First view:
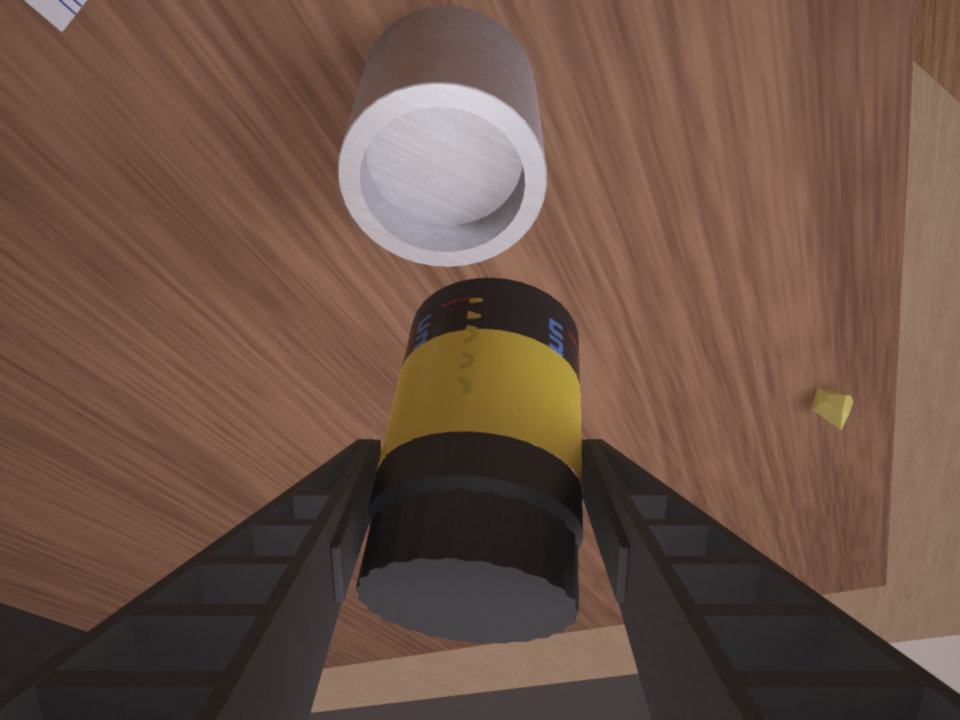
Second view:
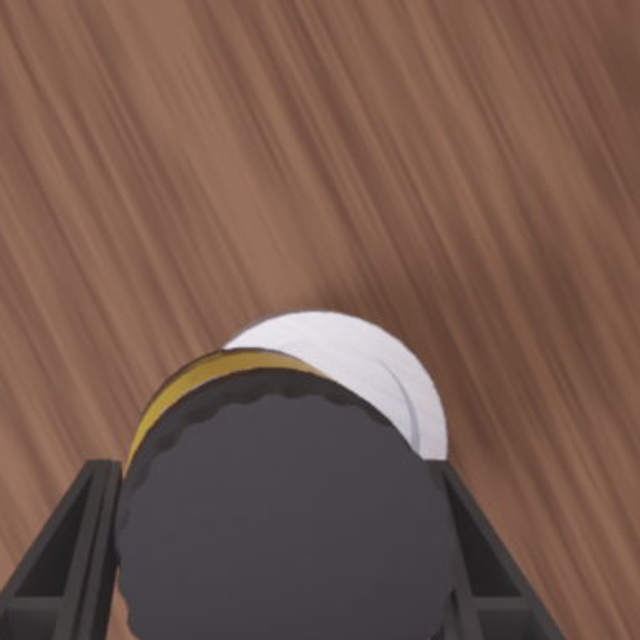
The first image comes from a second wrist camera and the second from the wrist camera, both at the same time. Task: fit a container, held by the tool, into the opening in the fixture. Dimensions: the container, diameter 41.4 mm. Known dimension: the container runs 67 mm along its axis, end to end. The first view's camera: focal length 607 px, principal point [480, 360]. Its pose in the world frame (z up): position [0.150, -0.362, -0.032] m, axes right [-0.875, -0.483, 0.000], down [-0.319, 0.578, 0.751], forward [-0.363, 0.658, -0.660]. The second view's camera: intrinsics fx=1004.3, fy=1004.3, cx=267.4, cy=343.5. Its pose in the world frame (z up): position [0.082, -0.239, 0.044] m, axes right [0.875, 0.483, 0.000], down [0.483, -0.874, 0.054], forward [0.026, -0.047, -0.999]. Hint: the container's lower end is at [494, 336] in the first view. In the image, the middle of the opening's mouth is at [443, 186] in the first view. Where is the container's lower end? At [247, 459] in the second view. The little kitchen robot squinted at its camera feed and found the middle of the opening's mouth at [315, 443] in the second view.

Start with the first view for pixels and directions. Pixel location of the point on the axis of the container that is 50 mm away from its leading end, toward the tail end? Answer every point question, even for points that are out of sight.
[475, 519]
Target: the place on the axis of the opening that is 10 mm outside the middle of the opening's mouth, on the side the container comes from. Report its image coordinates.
[441, 206]
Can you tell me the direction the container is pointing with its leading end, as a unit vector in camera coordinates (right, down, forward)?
[0.09, -0.74, 0.67]
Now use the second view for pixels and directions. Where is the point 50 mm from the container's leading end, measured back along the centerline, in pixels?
[274, 527]
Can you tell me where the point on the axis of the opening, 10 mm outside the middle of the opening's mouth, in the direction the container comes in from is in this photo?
[317, 450]
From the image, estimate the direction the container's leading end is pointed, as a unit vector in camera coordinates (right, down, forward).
[-0.09, -0.06, 0.99]
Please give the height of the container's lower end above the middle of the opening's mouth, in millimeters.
57 mm
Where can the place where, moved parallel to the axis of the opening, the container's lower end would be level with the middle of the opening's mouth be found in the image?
[252, 418]
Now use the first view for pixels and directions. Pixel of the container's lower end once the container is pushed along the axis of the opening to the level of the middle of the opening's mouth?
[491, 203]
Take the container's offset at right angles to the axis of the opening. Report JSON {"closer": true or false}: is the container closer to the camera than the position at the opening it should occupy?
{"closer": false}
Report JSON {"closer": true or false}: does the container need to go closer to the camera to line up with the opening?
{"closer": true}
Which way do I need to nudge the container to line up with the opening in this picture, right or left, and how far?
Left, 15 mm
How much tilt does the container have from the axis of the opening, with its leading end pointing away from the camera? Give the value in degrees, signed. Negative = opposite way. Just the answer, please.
0
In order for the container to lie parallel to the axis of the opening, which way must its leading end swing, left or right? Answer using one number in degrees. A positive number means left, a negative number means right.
5
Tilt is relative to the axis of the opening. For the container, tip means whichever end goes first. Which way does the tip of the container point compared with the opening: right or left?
Right
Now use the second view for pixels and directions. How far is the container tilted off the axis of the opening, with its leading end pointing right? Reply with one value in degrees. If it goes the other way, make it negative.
-5
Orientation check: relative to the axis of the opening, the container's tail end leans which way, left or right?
Right
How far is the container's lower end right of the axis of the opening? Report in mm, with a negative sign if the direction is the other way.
-15
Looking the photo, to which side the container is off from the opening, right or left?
Left
